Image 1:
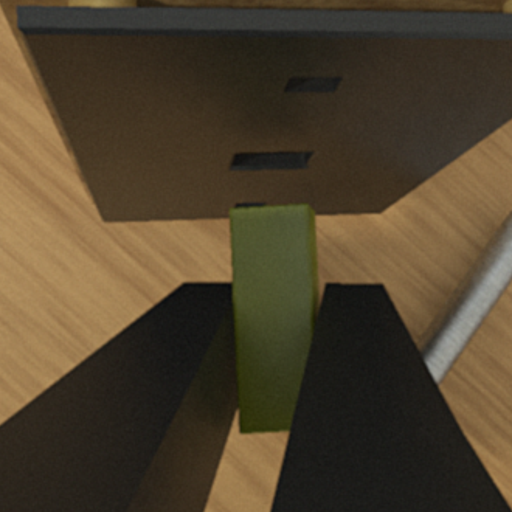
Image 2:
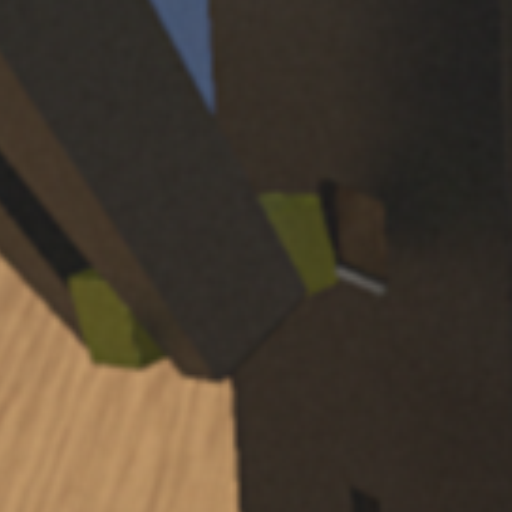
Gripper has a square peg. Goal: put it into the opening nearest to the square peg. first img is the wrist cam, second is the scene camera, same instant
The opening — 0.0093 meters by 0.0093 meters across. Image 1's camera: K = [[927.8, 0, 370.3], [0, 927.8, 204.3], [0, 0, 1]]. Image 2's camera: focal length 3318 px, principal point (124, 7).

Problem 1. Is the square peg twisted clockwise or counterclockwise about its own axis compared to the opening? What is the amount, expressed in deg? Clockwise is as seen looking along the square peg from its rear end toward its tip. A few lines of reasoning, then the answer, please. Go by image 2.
Across its tip, its midline runs from (291, 194) to (313, 279)
Matched to the opening, that would run from (298, 195) to (307, 278)
So it's rolled about 14° counterclockwise
So: 14° counterclockwise

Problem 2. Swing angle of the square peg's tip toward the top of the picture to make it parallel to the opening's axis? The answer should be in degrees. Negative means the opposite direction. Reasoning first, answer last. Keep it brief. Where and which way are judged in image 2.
Tip at (302, 237)
20 mm back along its center line: (145, 306)
If it were straight, that would be at (143, 294)
The difference has a component of 11.6 px toward the bottom of the picture
At about 10.4 px/mm, that's 11.6 / 10.4 = 1.1 mm
Its rear end leans asin(1.1 / 20) = 3° that way, so its tip points toward the top of the picture
So: -3

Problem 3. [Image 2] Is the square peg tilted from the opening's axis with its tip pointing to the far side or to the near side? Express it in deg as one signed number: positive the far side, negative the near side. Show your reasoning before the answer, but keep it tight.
Tip at (302, 237)
20 mm back along its center line: (145, 306)
If it were straight, that would be at (143, 294)
The difference has a component of 2.5 px to the far side
At about 5.44 px/mm, that's 2.5 / 5.44 = 0.5 mm
Its rear end leans asin(0.5 / 20) = 1° that way, so its tip points to the near side
So: -1

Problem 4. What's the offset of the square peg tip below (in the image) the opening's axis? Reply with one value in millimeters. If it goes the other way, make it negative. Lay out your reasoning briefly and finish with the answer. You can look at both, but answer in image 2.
Tip at (302, 237), opening at (352, 235)
Gap along the axis ≈ 6.1 mm
Pushed straight in, it lands at (348, 220)
Its miss has a component of 15.0 px toward the top of the picture
Scale that way ≈ 9.96 px/mm
Offset = 15.0 / 9.96 = 1.5 mm
So: -1.5

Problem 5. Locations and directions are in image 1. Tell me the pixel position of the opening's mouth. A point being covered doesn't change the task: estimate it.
(273, 161)

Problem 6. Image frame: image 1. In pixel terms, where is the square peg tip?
(273, 209)

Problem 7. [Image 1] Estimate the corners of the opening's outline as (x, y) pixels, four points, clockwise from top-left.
(237, 153), (317, 151), (306, 168), (231, 170)

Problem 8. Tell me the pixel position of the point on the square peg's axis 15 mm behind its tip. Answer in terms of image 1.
(279, 338)

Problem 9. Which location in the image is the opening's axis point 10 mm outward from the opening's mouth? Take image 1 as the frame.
(277, 244)

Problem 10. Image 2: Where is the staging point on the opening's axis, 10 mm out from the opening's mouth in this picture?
(275, 263)

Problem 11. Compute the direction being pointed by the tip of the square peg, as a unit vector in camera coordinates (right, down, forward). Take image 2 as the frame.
[0.79, -0.30, 0.53]

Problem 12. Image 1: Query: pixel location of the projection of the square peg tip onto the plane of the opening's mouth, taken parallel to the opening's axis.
(270, 158)

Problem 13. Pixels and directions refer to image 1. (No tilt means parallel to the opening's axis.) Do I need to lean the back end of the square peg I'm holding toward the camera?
Yes.

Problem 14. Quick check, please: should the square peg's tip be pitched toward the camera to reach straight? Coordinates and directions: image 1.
No
